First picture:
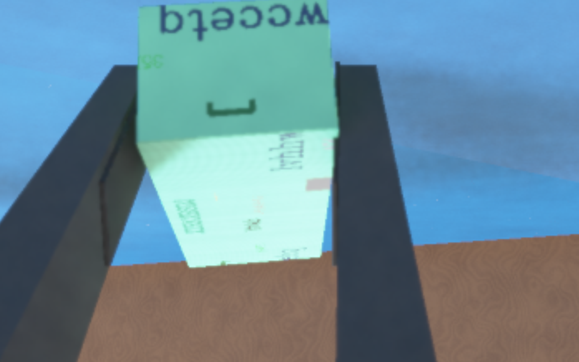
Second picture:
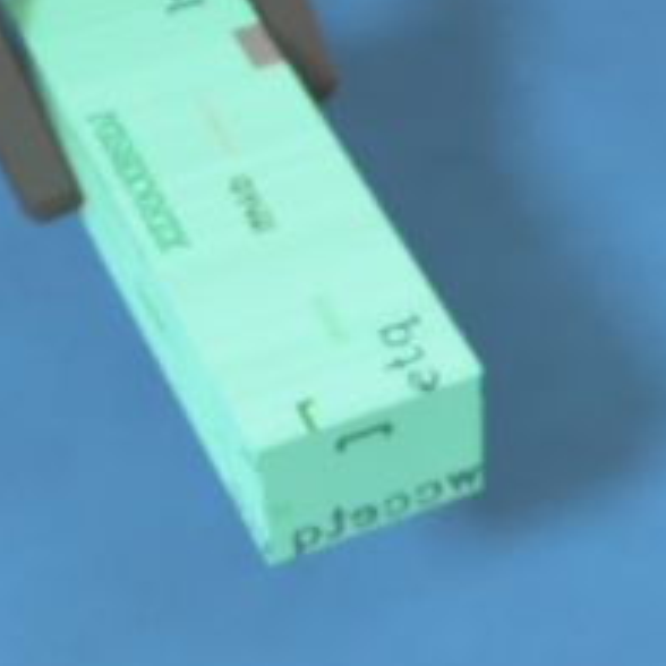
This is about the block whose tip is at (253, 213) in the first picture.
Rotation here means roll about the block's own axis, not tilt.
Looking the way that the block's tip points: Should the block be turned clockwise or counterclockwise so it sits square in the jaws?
Clockwise
